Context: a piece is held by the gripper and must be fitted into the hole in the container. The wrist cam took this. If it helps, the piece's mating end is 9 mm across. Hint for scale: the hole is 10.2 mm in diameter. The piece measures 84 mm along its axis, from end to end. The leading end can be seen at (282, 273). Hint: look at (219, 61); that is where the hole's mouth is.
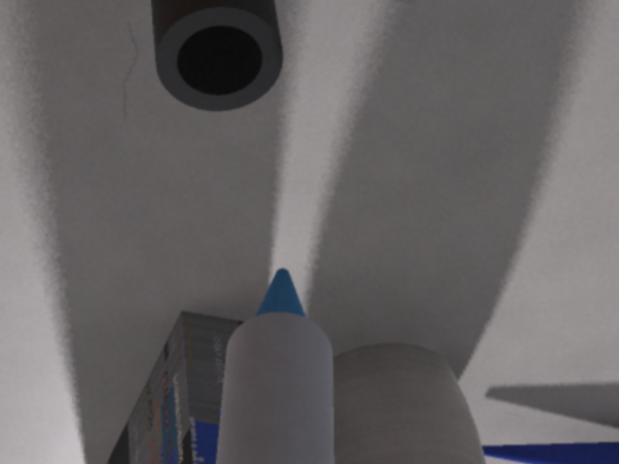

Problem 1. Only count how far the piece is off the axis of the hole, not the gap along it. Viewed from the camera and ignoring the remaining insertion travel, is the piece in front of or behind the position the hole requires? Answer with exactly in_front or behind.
behind
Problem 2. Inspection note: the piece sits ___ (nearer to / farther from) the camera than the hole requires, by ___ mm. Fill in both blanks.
Farther from, 25.5 mm
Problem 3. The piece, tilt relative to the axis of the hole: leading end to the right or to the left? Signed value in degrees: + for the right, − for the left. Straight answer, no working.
6
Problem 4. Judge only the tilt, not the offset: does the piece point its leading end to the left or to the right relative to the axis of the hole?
right
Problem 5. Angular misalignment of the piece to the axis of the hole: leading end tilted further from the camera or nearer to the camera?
further
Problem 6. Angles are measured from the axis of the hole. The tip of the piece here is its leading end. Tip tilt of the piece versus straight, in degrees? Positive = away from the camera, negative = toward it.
+15°
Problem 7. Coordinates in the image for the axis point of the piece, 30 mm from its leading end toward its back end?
(276, 422)
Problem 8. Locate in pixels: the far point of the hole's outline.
(224, 94)
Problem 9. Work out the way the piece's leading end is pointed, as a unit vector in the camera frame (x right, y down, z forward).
[0.02, -0.64, 0.77]
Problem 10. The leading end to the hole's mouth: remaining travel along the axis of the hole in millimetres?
12.1 mm
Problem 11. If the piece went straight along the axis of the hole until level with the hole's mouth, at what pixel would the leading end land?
(273, 207)
